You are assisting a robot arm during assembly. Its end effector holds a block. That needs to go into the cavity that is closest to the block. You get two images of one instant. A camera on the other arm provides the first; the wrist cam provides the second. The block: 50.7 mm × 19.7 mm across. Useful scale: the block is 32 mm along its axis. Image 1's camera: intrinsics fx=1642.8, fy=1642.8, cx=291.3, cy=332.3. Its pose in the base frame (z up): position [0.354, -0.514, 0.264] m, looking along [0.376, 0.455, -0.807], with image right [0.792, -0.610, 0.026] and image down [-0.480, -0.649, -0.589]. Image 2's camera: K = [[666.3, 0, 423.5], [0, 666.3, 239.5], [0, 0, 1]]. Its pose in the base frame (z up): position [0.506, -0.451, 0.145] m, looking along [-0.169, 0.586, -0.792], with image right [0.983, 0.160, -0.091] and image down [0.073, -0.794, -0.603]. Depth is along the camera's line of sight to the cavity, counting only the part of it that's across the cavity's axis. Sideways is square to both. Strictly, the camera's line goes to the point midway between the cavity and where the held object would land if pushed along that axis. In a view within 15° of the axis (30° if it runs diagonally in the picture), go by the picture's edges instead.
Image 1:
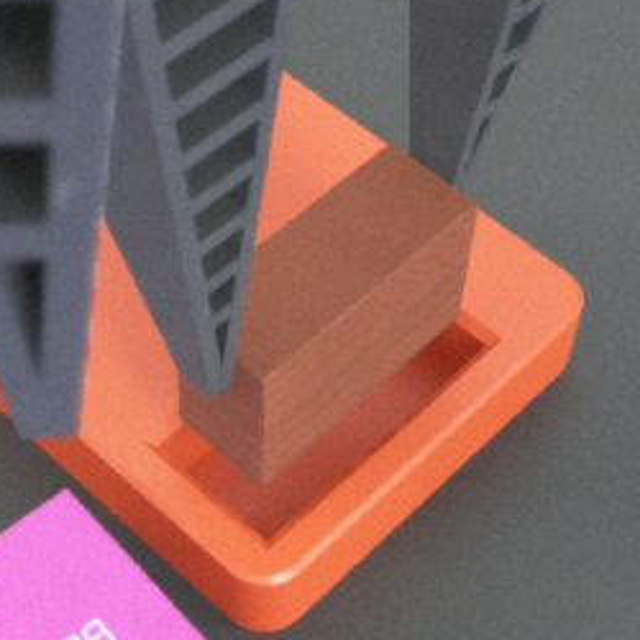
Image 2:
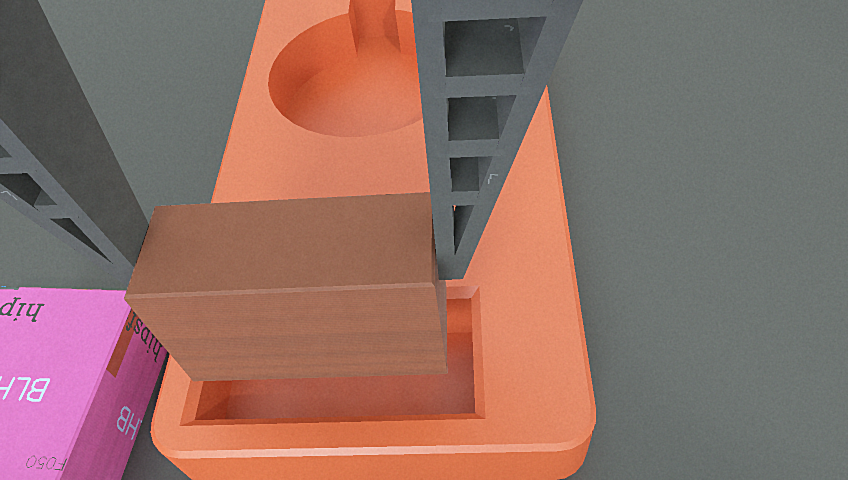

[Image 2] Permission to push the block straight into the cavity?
Yes. It's lined up and straight, so slide it straight in.
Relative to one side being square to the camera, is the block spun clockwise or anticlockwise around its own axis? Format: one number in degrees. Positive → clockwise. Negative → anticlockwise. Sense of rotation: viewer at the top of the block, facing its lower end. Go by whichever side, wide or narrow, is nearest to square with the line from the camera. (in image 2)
26
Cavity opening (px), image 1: [326, 388]
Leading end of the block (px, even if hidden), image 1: [322, 367]
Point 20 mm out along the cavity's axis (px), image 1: [331, 322]
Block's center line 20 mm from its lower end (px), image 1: [327, 298]
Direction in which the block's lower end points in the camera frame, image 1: [-0.03, 0.59, 0.81]
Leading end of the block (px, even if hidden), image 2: [323, 334]
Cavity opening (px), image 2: [336, 352]
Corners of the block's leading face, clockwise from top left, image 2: [215, 300], [444, 291], [444, 372], [196, 380]
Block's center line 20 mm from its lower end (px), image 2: [300, 280]
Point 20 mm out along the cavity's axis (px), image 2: [316, 303]
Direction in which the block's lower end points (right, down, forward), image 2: [0.09, 0.60, 0.79]
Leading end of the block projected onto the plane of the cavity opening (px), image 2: [331, 351]
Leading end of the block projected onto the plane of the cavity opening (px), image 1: [321, 391]
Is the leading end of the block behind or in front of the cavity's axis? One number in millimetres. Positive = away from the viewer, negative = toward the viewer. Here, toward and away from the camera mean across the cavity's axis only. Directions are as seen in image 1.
-1
